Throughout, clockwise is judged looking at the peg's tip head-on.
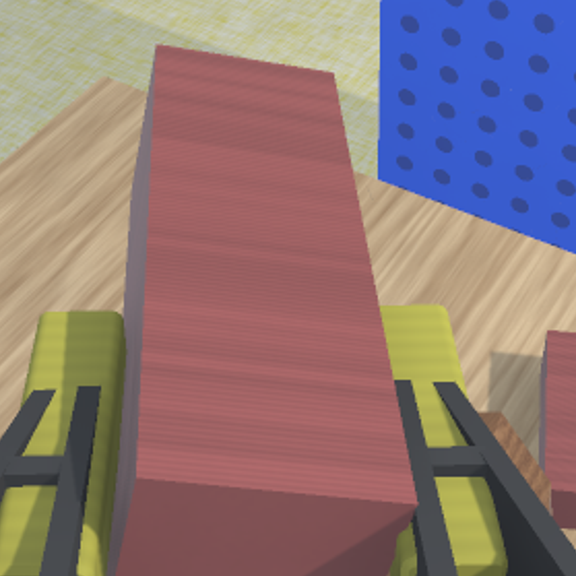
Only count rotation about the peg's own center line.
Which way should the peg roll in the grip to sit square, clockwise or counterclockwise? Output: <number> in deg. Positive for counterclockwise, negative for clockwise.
-12
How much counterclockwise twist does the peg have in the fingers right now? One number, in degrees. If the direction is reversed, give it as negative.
12
